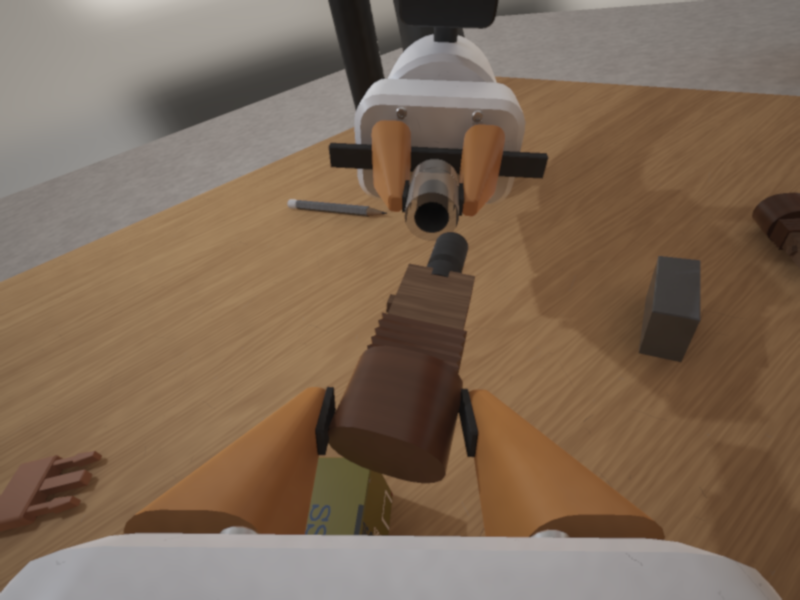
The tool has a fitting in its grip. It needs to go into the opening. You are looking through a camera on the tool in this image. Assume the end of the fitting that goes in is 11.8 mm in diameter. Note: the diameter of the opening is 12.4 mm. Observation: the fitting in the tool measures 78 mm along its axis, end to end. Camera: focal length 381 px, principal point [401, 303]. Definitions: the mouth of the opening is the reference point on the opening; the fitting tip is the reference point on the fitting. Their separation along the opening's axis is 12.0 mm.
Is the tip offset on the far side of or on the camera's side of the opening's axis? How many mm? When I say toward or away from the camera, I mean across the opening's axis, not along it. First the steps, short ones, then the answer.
Tip at [452, 245], opening at [431, 217]
Gap along the axis ≈ 12.0 mm
Pushed straight in, it lands at [452, 227]
Its miss has a component of 9.3 px away from the camera
Scale that way ≈ 2.35 px/mm
Offset = 9.3 / 2.35 = 4.0 mm
=> Far side, 4.0 mm
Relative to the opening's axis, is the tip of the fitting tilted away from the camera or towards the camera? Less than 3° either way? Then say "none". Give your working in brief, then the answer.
If it were straight, the fitting would be seen about 33° from end-on
It's seen about 38° from end-on
Its back end leans 38 - 33 = 5° away from the camera, so its tip points towards the camera
=> Towards
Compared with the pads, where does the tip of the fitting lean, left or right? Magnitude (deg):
Right, 16°
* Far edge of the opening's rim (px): [431, 232]
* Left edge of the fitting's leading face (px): [436, 242]
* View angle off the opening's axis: 29°
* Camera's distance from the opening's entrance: 14.6 cm
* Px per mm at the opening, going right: 2.7
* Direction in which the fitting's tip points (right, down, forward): [0.28, -0.70, 0.66]
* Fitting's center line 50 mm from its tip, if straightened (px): [452, 352]
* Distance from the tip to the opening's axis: 8.7 mm
